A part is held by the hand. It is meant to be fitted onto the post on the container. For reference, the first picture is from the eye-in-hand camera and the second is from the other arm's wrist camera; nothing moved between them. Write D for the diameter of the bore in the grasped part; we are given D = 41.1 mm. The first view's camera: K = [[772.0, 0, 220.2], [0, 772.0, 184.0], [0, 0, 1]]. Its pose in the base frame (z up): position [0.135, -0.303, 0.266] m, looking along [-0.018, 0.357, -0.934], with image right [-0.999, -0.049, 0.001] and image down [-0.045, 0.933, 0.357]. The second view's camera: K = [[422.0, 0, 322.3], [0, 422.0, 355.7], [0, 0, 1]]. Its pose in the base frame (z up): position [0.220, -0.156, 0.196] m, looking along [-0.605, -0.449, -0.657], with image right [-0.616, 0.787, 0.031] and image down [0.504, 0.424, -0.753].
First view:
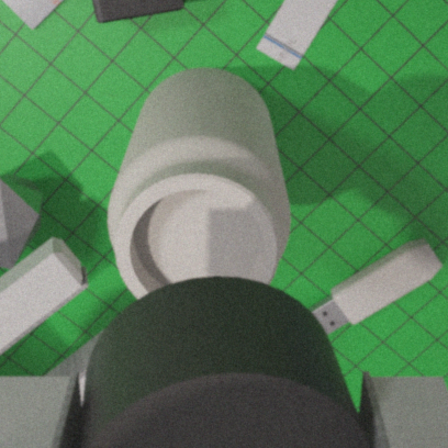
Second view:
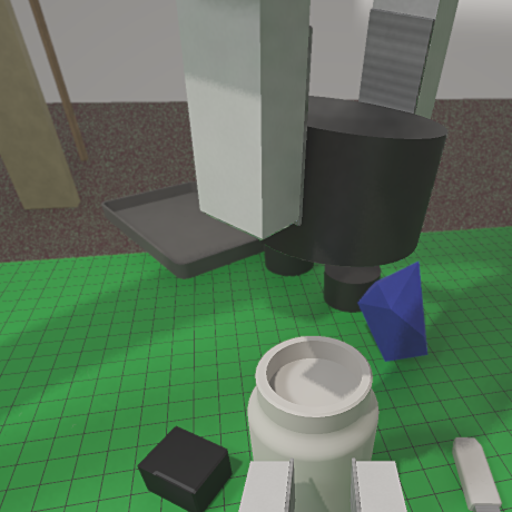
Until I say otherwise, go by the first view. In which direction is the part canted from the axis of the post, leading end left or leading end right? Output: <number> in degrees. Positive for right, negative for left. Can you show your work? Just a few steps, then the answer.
Leading end at (212, 384)
10 mm back along its center line: (217, 421)
If it were straight, that would be at (211, 419)
The difference has a component of 5.5 px right
At about 5.88 px/mm, that's 5.5 / 5.88 = 0.9 mm
Its rear end leans asin(0.9 / 10) = 5° that way, so its leading end points left
=> -5

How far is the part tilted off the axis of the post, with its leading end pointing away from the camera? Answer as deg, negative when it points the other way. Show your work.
Leading end at (212, 384)
10 mm back along its center line: (217, 421)
If it were straight, that would be at (211, 419)
The difference has a component of 2.0 px farther from the camera
At about 4.85 px/mm, that's 2.0 / 4.85 = 0.4 mm
Its rear end leans asin(0.4 / 10) = 2° that way, so its leading end points closer to the camera
=> -2

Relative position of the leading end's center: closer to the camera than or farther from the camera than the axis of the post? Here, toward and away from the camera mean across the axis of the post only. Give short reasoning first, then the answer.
The first view: leading end at (212, 384), post at (197, 252)
The second view: leading end at (332, 227), post at (314, 370)
Let g be the gap along the axis, d the offset away from the first view's camera, and s the offset to the right in the first view
s ≈ 4.1 mm
In the first view it looks 23.7 mm out along the axis: 0.44 g + 0.9 d - 0.02 s = 23.7
In the second view it looks 38.4 mm out along the axis: 0.73 g - 0.42 d + 0.54 s = 38.4
Solving: g = 50.6 mm, d = 1.7 mm
=> Farther
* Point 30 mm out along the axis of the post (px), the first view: (193, 316)
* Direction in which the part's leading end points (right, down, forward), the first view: [-0.09, -0.40, 0.91]
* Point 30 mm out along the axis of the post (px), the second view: (316, 296)
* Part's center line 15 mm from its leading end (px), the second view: (340, 168)
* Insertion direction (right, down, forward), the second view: [-0.03, 0.75, 0.66]
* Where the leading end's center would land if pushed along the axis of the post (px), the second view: (325, 366)
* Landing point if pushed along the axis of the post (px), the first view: (214, 259)
